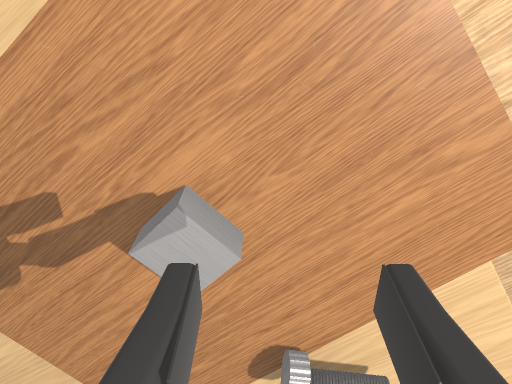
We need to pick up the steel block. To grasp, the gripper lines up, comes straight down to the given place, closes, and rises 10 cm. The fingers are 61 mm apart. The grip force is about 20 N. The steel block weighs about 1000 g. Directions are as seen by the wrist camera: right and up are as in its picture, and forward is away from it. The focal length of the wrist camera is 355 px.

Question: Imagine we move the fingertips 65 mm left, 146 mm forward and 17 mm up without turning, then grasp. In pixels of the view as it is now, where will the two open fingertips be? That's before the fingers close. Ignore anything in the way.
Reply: (144, 213) and (225, 213)

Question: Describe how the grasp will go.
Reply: It slips out as the fingers close.

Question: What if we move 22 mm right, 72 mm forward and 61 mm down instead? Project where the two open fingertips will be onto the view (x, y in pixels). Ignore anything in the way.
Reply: (260, 363) and (372, 364)

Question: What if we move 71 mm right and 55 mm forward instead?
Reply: (358, 257) and (481, 258)

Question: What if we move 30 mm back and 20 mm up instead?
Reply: (182, 241) and (417, 242)

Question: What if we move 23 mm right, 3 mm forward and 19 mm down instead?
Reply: (266, 339) and (439, 340)

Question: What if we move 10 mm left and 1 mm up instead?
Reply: (170, 283) and (347, 283)

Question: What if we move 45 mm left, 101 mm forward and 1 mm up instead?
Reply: (154, 242) and (251, 243)

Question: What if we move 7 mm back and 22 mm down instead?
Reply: (196, 359) and (385, 361)

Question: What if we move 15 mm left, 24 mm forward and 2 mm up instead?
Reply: (172, 266) and (320, 267)
